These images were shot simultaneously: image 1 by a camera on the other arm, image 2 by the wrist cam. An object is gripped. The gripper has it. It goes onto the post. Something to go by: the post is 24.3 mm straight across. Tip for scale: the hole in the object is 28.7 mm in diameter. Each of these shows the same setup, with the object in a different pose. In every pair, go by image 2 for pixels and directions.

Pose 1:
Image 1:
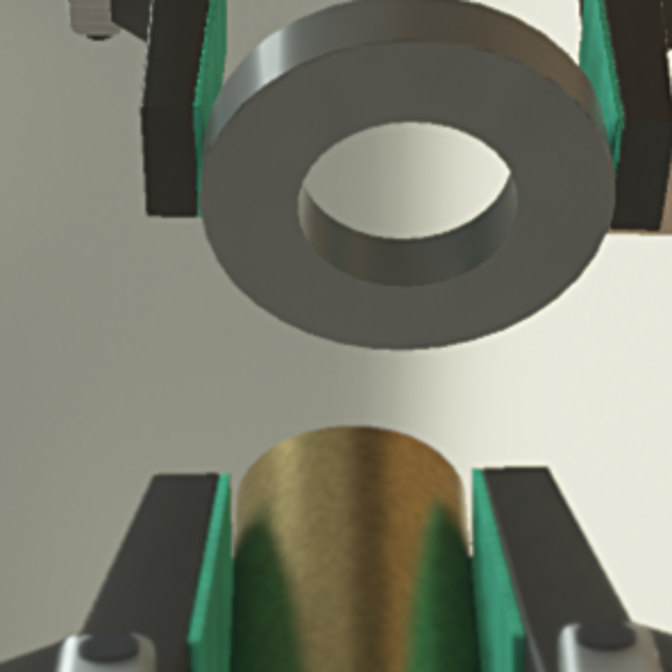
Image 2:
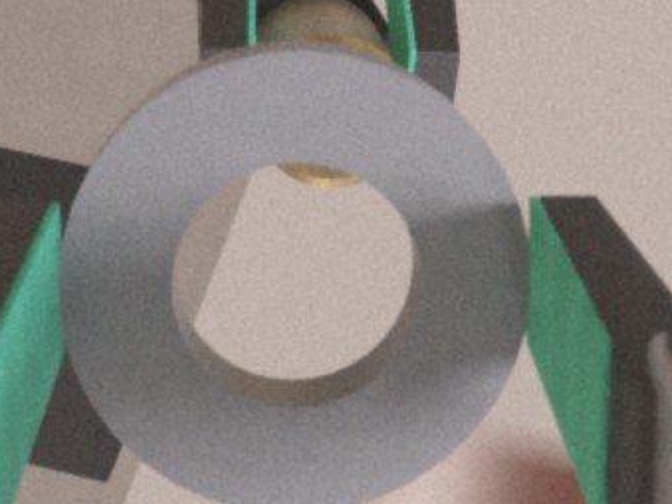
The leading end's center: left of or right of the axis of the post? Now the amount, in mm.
8.6 mm left
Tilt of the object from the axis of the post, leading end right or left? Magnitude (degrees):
0°
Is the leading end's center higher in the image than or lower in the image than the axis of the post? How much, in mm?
5.8 mm lower
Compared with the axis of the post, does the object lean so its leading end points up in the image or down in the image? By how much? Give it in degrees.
3° down

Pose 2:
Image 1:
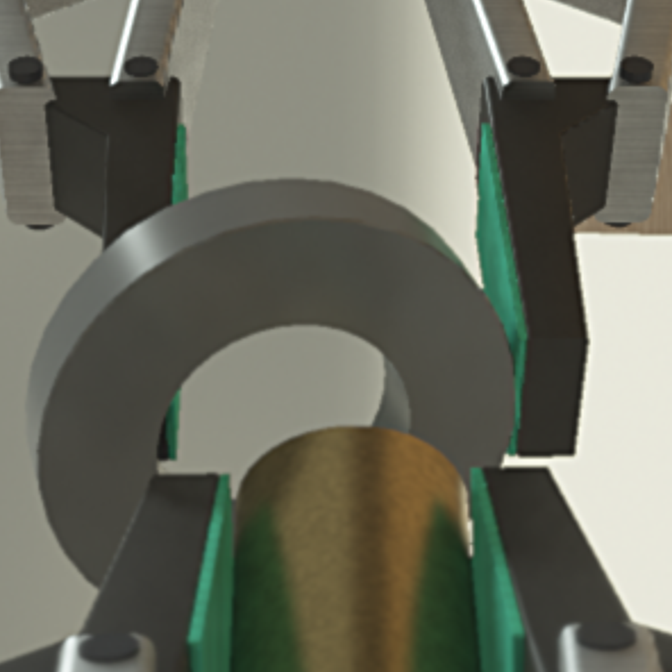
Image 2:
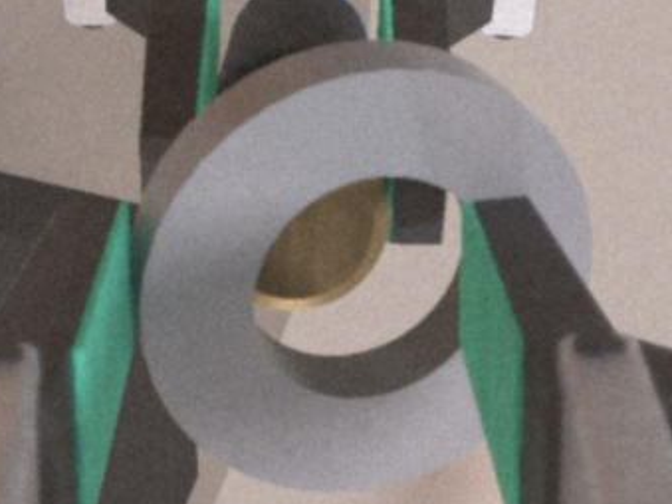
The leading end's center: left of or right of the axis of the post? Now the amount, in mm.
6.9 mm right
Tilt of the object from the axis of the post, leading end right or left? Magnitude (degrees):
14° left
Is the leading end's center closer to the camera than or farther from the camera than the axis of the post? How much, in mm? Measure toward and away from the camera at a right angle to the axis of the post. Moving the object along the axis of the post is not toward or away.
1.4 mm farther
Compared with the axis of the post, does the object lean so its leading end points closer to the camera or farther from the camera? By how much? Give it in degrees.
13° closer
